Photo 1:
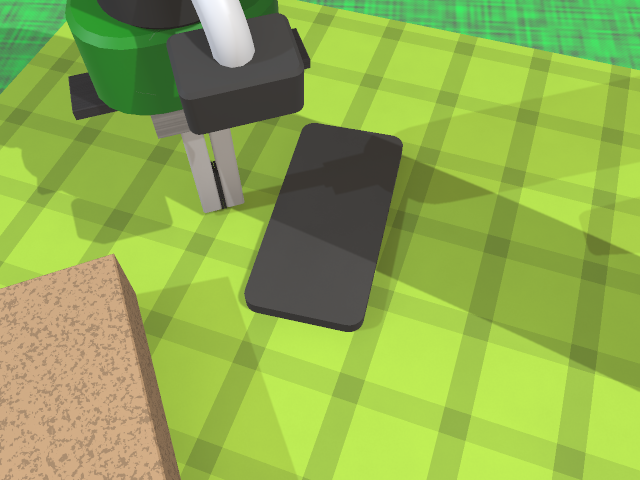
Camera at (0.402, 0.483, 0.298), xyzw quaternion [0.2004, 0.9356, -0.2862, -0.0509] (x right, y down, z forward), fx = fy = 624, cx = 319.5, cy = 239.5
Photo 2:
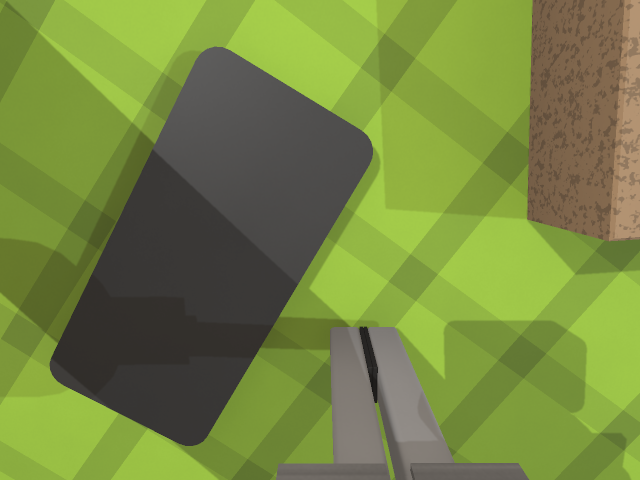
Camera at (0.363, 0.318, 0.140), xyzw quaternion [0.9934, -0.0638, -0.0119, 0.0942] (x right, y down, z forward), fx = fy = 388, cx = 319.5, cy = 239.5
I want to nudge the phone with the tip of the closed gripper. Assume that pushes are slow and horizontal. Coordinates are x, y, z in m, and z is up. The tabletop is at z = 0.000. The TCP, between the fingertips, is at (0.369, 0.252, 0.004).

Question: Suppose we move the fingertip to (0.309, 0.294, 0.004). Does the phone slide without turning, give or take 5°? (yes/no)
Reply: yes
